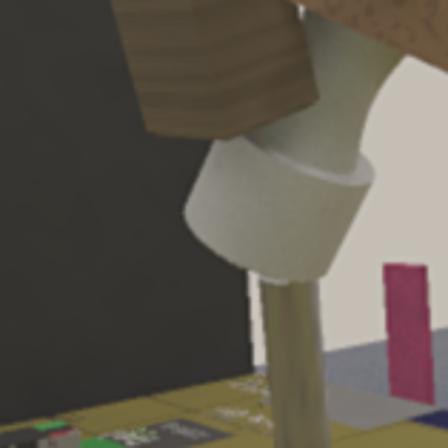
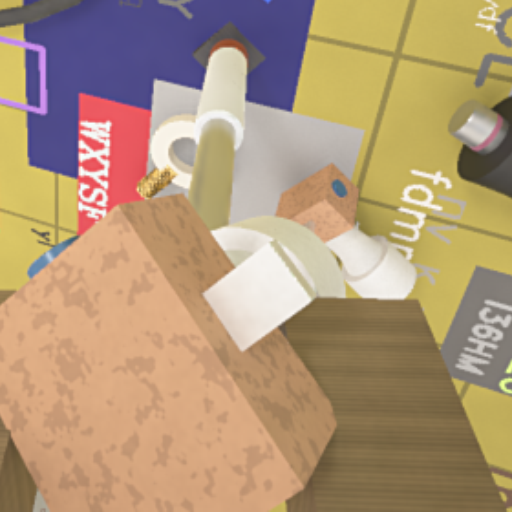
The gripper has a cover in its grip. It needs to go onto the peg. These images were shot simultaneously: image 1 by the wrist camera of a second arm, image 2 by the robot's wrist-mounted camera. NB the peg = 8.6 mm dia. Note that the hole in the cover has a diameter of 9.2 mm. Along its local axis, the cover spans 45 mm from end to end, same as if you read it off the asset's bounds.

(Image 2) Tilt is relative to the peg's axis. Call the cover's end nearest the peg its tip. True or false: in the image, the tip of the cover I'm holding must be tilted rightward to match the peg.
False
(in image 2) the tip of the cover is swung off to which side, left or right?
right
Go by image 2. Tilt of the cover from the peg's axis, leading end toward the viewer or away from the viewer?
Away
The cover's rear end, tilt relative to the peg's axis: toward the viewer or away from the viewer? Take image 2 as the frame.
Toward
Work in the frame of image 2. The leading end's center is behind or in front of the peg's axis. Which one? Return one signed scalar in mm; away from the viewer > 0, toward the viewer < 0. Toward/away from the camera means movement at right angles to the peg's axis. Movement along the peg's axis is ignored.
-8
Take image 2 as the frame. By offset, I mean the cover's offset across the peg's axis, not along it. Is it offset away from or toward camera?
Toward
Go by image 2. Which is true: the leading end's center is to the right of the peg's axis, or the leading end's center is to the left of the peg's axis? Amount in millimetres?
Right, 11 mm
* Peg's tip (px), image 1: [287, 271]
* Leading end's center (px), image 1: [257, 239]
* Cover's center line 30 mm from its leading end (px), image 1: [355, 31]
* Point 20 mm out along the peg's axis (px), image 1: [275, 136]
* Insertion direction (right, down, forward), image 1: [0.04, 0.95, 0.31]
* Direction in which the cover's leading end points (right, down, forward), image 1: [-0.44, 0.85, 0.29]
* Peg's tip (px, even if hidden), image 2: [197, 288]
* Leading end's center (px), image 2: [272, 290]
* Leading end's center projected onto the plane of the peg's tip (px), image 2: [270, 248]
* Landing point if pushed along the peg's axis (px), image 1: [264, 311]
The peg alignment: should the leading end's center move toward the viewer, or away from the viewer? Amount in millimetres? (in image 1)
Away, 13 mm
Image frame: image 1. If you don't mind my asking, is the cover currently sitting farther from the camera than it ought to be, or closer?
closer
